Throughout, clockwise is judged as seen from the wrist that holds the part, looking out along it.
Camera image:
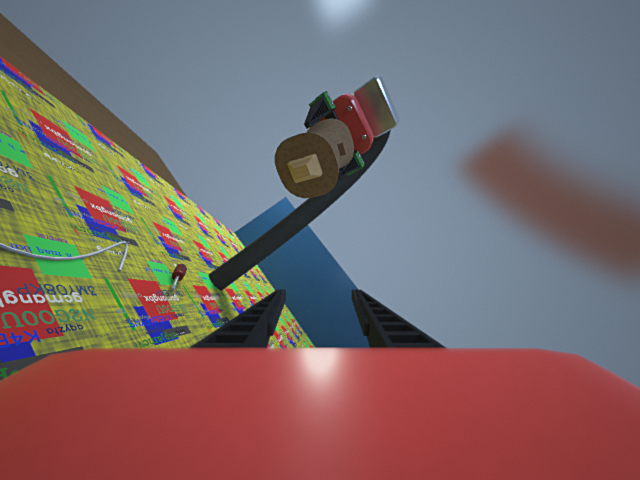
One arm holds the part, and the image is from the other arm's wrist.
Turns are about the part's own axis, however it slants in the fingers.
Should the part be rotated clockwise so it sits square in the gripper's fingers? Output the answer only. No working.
Yes
